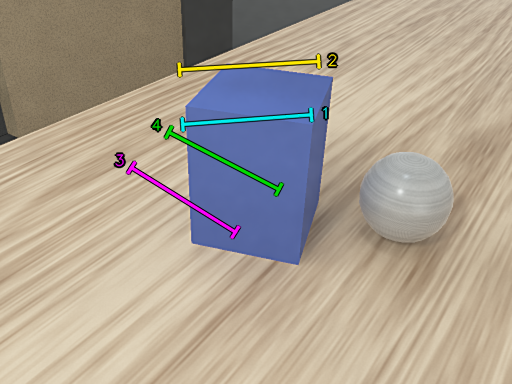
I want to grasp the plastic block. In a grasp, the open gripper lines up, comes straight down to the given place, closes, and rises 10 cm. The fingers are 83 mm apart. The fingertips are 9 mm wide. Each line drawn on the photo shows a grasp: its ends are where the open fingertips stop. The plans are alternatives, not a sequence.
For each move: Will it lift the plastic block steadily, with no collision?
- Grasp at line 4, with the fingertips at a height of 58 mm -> No
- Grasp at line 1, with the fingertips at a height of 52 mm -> No
